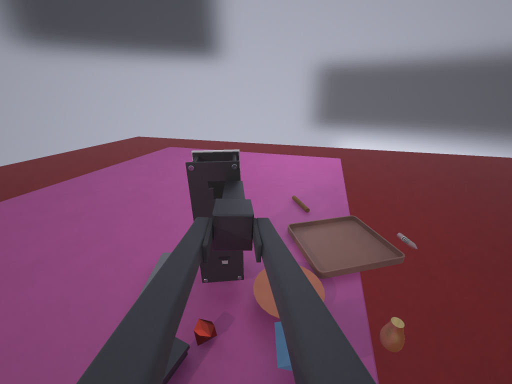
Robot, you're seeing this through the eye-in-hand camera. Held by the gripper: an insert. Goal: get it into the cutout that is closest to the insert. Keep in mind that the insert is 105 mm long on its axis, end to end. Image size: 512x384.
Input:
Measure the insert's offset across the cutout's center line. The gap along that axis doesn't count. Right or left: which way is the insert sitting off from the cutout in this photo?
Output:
right
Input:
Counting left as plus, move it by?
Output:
15.7 mm
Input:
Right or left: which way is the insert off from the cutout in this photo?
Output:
It's off to the right.
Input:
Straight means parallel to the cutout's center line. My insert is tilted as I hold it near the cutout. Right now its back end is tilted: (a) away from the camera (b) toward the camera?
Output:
b
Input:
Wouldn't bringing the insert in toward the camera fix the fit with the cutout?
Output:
No
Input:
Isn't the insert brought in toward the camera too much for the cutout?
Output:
Yes
